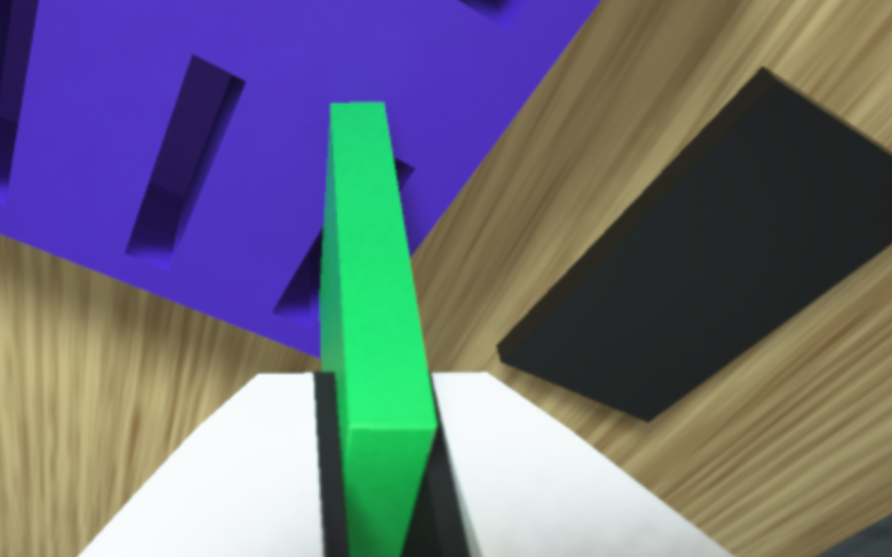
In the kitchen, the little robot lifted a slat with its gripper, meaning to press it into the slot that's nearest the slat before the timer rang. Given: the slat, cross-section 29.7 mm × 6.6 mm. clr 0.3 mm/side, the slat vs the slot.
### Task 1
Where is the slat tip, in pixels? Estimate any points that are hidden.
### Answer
(347, 212)
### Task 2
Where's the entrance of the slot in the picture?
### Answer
(336, 247)
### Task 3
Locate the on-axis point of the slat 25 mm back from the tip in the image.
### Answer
(356, 327)
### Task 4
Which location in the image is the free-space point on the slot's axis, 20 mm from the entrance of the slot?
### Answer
(340, 335)
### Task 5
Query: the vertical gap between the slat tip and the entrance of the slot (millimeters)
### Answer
0
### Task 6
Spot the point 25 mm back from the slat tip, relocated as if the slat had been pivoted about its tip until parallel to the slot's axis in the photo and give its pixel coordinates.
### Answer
(355, 326)
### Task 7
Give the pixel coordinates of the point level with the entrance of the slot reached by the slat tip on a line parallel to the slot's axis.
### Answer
(347, 211)
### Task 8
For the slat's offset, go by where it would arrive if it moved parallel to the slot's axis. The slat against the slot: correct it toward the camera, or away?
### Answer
away
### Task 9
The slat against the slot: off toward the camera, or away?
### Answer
toward the camera
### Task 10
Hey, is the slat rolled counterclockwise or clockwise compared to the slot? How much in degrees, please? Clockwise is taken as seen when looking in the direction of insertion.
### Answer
26° counterclockwise
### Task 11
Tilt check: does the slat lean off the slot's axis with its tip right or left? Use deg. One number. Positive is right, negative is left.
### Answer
0
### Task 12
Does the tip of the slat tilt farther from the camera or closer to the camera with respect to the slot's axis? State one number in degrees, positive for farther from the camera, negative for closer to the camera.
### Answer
0
